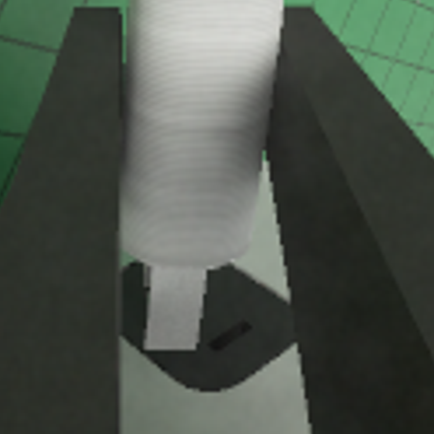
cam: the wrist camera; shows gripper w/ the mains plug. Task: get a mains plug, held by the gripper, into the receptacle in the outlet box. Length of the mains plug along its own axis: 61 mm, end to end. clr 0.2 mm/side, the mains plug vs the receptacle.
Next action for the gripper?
Swing the mains plug's back end 3 degrees to the left and 6 degrees nearer to the camera, pivoting on its tip. Turn it 40 degrees anticlockwise, as seen from its back end. Shift the mains plug 3.8 mm to the right and 3.0 mm further from the camera. Then slide it straight in.
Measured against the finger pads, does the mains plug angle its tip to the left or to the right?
Left
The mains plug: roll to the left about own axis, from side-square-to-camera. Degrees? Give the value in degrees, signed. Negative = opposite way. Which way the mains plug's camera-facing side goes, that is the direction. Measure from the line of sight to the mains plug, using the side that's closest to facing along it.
-6
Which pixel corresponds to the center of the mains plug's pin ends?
[167, 316]
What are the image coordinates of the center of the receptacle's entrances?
[196, 310]
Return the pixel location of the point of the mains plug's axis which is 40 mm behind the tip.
[195, 47]
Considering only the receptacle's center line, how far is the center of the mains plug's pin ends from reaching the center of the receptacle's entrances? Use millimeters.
1.8 mm
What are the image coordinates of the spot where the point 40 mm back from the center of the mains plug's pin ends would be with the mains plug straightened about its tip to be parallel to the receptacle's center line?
[176, 62]
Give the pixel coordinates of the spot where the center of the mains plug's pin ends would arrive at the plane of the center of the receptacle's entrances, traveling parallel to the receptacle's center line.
[167, 325]
